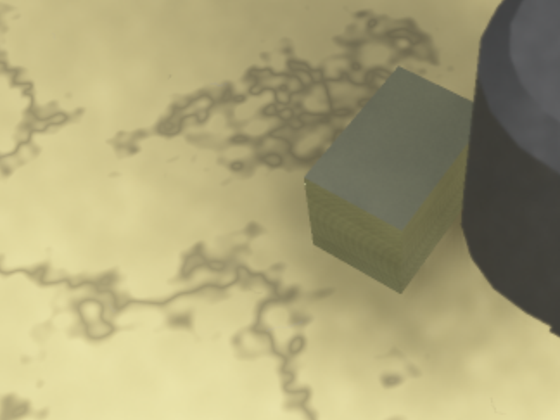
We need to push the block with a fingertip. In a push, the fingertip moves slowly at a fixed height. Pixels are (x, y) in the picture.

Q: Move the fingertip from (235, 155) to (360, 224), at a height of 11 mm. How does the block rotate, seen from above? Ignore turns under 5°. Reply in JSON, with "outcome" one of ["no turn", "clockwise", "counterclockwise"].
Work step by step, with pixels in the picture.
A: In the picture, it goes mostly right.
The center of mass is at (399, 179). Projected to the push's height, it's at (399, 188).
The push's line passes below the center of mass.
Pushing right, below the center of mass, turns it counterclockwise.
Answer: {"outcome": "counterclockwise"}
